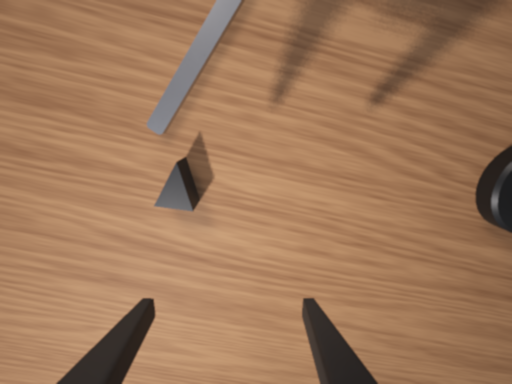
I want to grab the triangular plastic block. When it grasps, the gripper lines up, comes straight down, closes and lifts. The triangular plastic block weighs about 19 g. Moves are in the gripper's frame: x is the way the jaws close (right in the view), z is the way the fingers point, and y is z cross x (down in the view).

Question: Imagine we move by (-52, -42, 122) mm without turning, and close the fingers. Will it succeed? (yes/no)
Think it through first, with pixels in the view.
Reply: Open fingertips: (142, 170) and (221, 171)
Their height above the table: 9 mm
Way in: clear.
The fingers overlap it by 22 mm from their tips.
Width at the pads: 13 mm
Once gripped, the pads press on it about 20° from head-on.
Weight: about 19 g
Center of mass: (179, 188), 15 mm horizontally from the middle of where it's gripped
The pads can hold that.
Answer: yes

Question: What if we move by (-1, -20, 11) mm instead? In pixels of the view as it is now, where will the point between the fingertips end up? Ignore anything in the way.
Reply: (228, 257)

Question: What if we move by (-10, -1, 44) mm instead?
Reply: (219, 256)
